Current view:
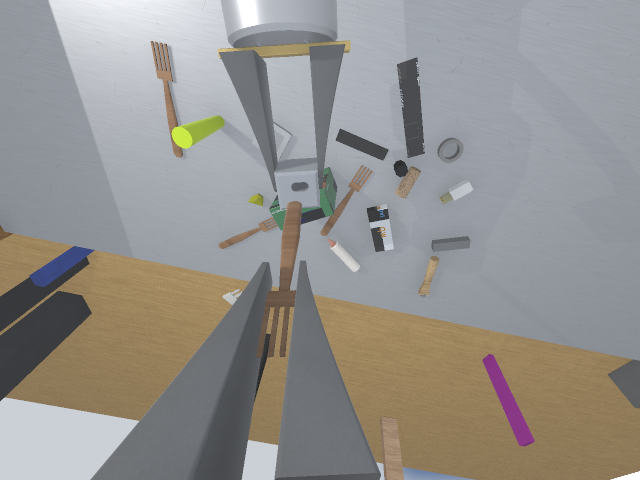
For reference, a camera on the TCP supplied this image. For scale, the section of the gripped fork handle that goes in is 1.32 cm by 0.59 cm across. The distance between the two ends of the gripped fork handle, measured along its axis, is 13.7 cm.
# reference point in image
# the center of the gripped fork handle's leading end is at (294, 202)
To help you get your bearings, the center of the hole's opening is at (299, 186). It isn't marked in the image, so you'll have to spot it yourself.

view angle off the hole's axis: 21°
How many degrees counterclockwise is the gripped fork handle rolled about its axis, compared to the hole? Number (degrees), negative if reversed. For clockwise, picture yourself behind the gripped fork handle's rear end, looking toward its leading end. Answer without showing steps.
-2
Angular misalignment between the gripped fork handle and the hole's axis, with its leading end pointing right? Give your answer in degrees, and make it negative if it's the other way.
-1
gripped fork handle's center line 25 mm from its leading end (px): (292, 219)
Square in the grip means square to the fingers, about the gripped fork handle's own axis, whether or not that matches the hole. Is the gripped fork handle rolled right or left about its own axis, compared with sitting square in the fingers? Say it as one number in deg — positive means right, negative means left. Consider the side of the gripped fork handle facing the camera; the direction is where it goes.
0
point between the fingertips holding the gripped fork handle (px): (285, 271)
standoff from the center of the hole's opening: 10 mm
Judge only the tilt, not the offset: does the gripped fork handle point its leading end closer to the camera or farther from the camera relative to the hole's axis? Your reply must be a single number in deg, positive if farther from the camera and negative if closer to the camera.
-6
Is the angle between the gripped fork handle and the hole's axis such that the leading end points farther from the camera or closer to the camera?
closer
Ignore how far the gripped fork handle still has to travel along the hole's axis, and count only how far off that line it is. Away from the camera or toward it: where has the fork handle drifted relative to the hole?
Away from it
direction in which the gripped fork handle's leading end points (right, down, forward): [-0.03, -0.65, 0.76]
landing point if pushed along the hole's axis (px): (295, 198)
